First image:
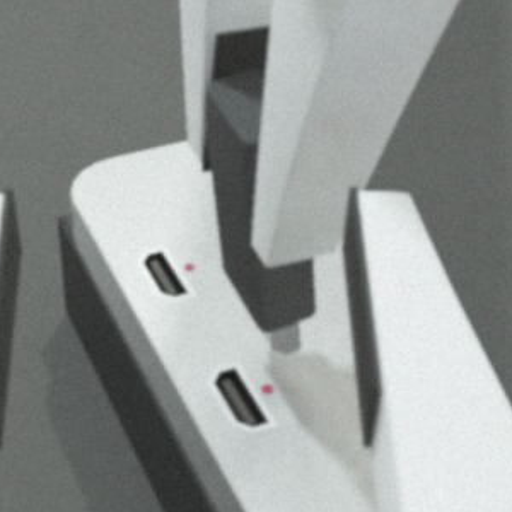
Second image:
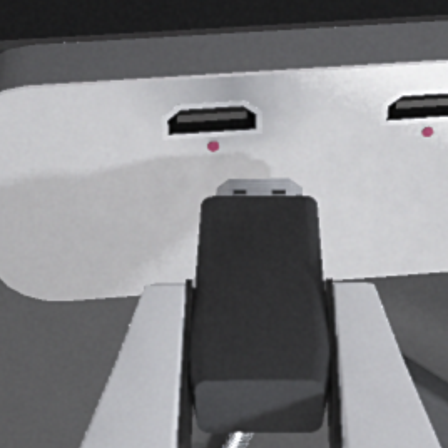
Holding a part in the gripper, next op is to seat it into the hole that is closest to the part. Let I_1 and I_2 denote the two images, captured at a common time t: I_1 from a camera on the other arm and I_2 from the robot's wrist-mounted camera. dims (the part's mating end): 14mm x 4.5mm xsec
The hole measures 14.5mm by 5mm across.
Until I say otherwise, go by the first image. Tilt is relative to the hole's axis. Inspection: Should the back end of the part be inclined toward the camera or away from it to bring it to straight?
The back end should be inclined 8° away from the camera.
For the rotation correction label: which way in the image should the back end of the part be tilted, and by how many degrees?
Right, 4°
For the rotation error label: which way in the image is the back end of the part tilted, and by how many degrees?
Left, 4°
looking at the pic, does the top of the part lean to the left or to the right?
left
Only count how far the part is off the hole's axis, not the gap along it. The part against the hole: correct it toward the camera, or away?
toward the camera
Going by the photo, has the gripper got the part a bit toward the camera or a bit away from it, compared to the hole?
A bit away from the camera, 10.1 mm.
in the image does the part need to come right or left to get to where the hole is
left
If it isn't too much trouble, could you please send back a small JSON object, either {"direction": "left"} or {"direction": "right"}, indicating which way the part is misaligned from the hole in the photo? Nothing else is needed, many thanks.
{"direction": "right"}
